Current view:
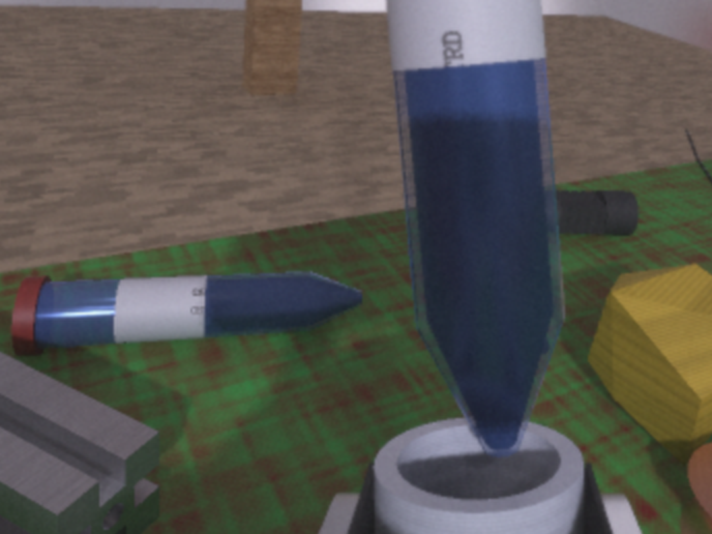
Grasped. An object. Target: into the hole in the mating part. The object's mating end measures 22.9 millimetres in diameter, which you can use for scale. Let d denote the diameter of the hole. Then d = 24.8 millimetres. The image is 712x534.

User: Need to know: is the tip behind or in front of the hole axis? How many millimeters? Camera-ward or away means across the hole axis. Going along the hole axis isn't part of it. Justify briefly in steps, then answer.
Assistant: Tip at (501,446), hole at (478,457)
Gap along the axis ≈ 0.5 mm
Pushed straight in, it lands at (501,450)
Its miss has a component of 7.7 px away from the viewer
Scale that way ≈ 2.92 px/mm
Offset = 7.7 / 2.92 = 2.6 mm
Final answer: 2.6 mm behind
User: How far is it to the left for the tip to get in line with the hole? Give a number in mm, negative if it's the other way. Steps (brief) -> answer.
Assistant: Tip at (501,446), hole at (478,457)
Gap along the axis ≈ 0.5 mm
Pushed straight in, it lands at (501,450)
Its miss has a component of 22.8 px to the right
Scale that way ≈ 6.51 px/mm
Offset = 22.8 / 6.51 = 3.5 mm
Final answer: 3.5
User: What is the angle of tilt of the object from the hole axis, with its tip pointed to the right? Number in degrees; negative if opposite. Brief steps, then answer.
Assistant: Tip at (501,446)
50 mm back along its center line: (474,127)
If it were straight, that would be at (496,125)
The difference has a component of 21.7 px to the left
At about 6.46 px/mm, that's 21.7 / 6.46 = 3.4 mm
Its rear end leans asin(3.4 / 50) = 4° that way, so its tip points to the right
Final answer: 4
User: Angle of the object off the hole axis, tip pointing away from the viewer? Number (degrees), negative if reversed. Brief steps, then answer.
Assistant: If it were straight, the object would be seen about 67° from end-on
It's seen about 60° from end-on
Its rear end leans 67 - 60 = 7° toward the viewer, so its tip points away from the viewer
Final answer: 7
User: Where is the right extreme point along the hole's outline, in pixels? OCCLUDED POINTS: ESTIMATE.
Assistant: (560,456)
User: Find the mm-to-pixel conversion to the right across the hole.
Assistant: 6.6
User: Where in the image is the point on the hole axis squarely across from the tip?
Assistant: (478,454)
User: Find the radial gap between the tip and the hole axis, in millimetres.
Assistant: 4.4
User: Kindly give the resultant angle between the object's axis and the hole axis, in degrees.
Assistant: 7
